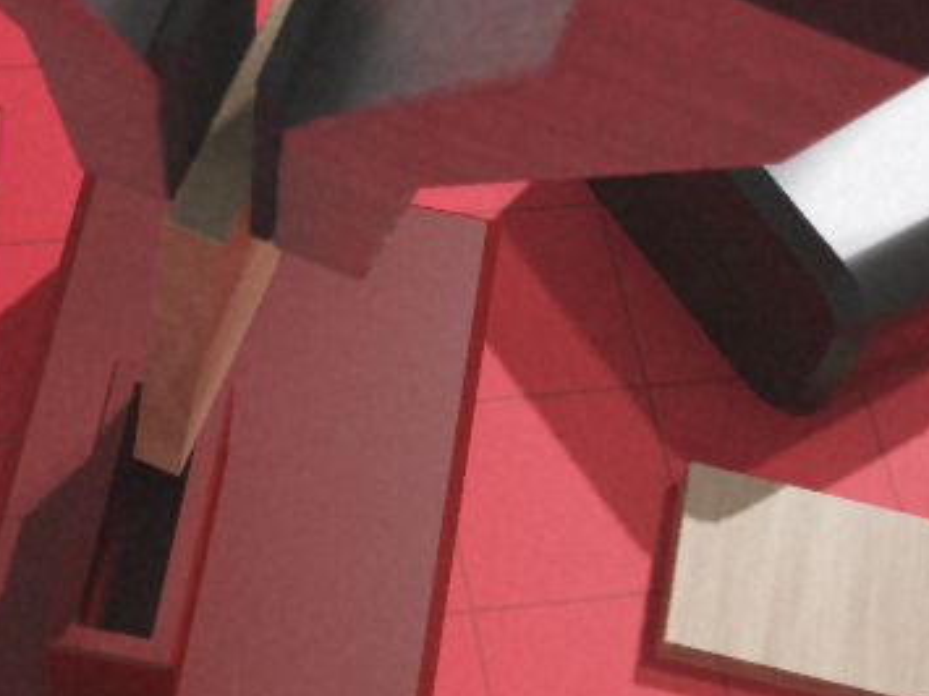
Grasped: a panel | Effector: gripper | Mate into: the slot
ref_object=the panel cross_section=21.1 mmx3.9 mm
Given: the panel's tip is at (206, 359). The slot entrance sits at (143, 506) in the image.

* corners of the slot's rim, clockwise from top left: (135, 381), (206, 395), (151, 640), (75, 625)
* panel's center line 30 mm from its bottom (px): (247, 157)
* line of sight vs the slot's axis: 27°
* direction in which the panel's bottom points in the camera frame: [-0.15, 0.29, 0.94]
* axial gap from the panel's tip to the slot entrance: 6.5 mm
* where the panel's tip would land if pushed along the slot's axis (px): (203, 400)
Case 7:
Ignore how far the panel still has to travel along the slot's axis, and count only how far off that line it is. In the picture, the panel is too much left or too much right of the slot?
Too much right
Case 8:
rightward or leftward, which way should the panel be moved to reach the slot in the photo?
leftward
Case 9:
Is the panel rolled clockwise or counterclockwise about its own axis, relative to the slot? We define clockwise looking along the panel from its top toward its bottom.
clockwise
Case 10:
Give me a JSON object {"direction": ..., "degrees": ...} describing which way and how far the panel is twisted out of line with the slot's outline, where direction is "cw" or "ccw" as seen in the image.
{"direction": "cw", "degrees": 11}
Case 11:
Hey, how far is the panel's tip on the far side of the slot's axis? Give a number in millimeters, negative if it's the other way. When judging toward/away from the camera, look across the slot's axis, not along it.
10.5
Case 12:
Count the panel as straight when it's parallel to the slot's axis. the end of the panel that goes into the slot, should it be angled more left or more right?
right
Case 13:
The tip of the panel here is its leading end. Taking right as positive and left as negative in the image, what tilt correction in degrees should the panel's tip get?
3°
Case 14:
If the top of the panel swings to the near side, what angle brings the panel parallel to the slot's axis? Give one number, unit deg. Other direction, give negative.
-6
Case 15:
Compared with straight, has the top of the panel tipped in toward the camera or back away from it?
It has tipped 6 degrees in toward the camera.
